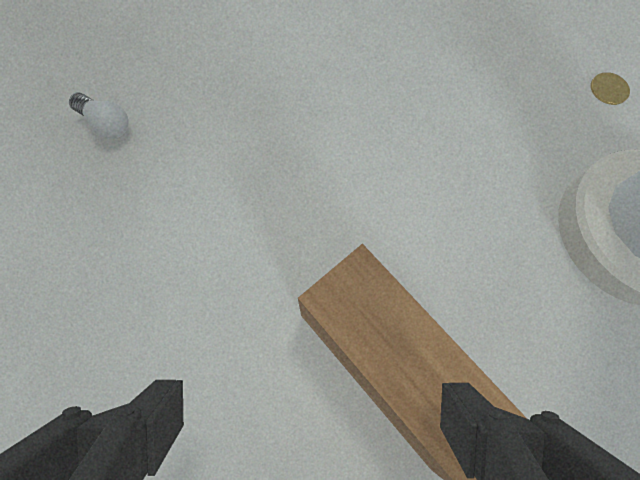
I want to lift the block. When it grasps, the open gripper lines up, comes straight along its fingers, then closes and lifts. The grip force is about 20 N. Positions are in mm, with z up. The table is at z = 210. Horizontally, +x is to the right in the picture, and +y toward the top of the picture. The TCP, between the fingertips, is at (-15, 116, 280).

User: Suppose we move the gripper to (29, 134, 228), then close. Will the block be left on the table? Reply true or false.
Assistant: false

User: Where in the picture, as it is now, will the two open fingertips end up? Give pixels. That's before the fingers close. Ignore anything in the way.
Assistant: (311, 358) and (496, 360)

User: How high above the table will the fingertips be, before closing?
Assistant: 18 mm
